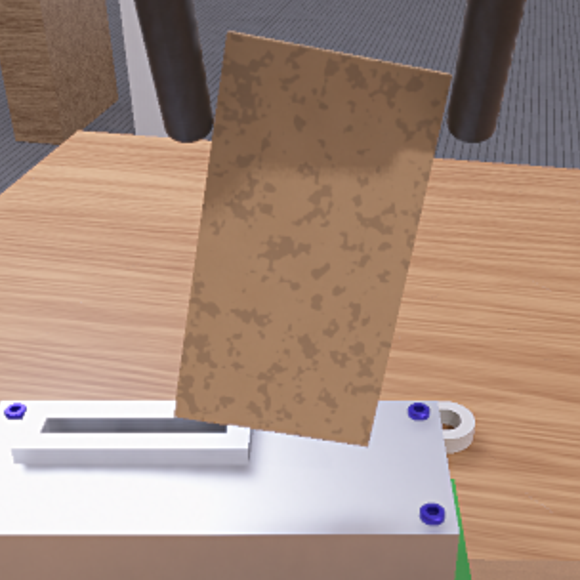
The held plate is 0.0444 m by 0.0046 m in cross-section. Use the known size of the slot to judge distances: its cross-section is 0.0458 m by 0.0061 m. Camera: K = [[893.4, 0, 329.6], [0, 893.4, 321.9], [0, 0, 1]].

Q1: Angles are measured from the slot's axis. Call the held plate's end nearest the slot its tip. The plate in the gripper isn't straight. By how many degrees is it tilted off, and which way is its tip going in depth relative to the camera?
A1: 10°, tip toward the camera
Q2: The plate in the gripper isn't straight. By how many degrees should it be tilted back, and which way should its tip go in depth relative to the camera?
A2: 10°, tip away from the camera
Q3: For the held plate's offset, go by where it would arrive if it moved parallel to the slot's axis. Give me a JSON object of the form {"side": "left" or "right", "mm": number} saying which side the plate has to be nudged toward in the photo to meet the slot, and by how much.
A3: {"side": "left", "mm": 31.8}
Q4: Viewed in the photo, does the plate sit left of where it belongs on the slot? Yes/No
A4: No
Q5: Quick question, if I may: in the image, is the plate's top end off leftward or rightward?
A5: It is off 13° rightward.
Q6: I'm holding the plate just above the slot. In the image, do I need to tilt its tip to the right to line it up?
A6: Yes
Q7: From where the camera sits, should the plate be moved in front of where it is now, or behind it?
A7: behind
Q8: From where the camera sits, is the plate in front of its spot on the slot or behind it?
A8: in front
